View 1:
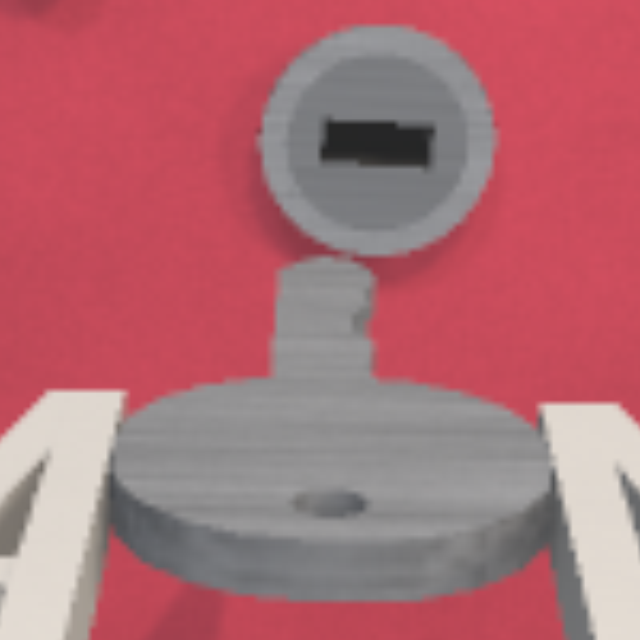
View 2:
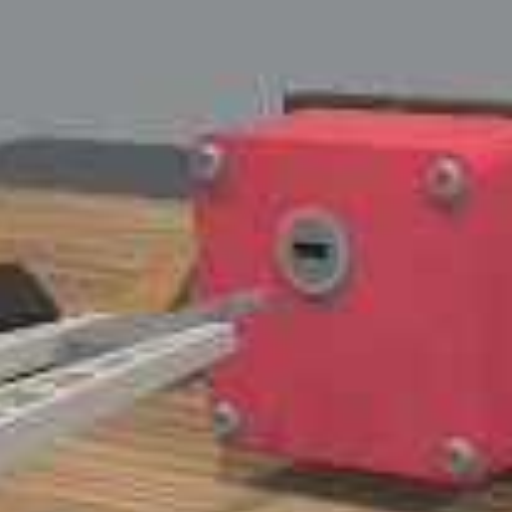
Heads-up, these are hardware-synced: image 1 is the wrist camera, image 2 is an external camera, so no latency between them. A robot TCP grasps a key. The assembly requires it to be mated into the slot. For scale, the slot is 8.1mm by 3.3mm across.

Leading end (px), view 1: [331, 274]
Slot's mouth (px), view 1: [377, 143]
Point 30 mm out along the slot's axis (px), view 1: [384, 265]
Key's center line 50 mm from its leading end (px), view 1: [328, 568]
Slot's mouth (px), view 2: [310, 250]
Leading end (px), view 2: [268, 295]
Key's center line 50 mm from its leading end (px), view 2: [91, 351]
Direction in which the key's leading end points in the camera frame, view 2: [0.75, -0.23, 0.61]
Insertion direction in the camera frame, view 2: [0.75, -0.23, 0.61]
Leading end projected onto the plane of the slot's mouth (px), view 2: [301, 284]
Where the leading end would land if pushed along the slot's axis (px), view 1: [332, 233]
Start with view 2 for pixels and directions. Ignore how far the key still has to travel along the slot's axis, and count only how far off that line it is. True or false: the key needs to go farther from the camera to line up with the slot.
False
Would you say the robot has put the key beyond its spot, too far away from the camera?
Yes
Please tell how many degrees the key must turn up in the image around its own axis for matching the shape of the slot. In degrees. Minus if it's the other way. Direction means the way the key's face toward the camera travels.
-2.0
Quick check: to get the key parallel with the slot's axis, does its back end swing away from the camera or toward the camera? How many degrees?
0.0°
